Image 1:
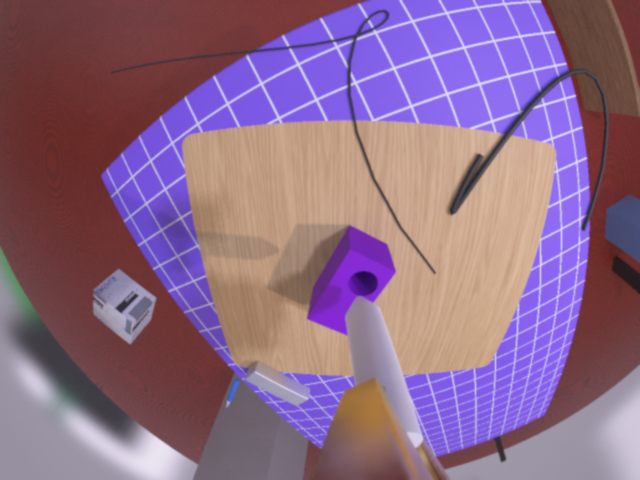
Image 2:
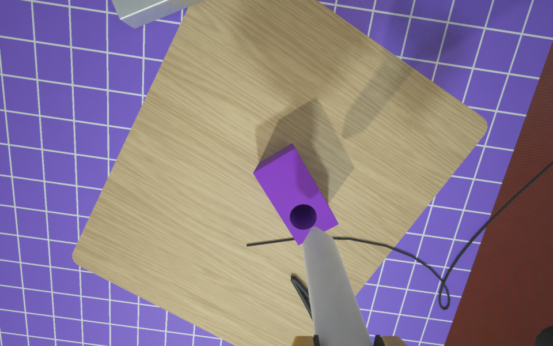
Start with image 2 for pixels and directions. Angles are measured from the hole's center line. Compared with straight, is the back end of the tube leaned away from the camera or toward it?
Away from the camera
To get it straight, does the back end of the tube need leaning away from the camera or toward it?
Toward the camera
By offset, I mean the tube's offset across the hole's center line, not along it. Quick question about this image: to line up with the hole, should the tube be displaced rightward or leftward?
It should be displaced leftward.
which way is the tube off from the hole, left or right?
right
